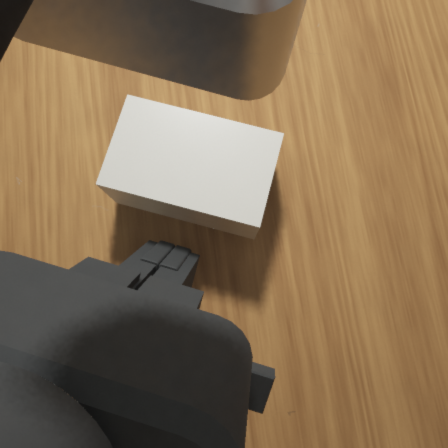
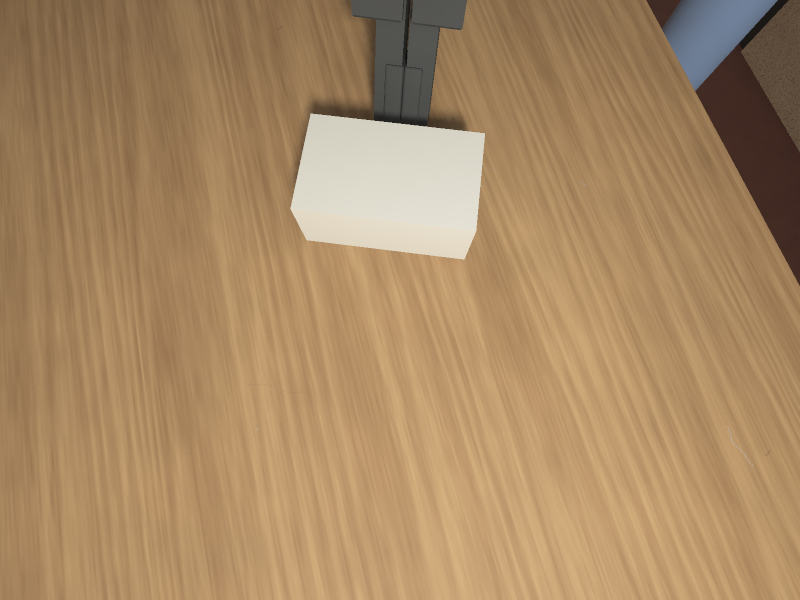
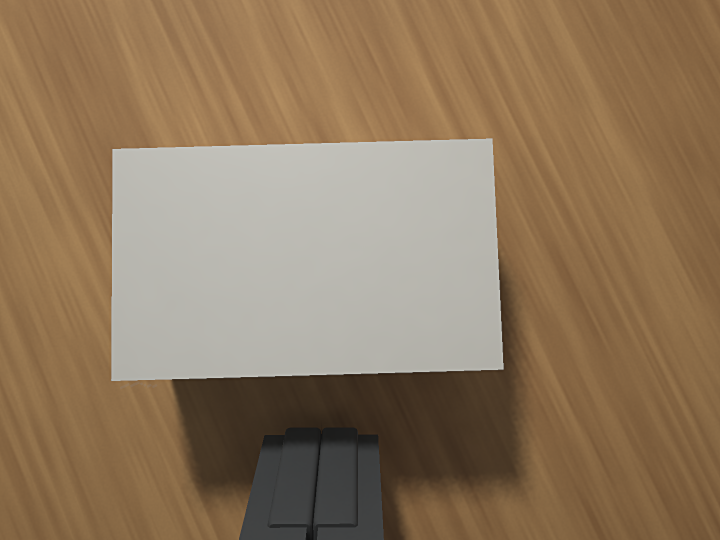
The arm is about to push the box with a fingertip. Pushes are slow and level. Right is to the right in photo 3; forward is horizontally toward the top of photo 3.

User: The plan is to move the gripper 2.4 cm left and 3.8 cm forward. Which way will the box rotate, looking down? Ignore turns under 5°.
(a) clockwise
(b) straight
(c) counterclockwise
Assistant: a

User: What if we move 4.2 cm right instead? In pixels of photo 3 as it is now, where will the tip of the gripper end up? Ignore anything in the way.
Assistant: (478, 461)

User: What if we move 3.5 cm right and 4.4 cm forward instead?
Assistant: (448, 298)

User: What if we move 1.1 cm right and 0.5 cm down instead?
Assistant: (362, 457)
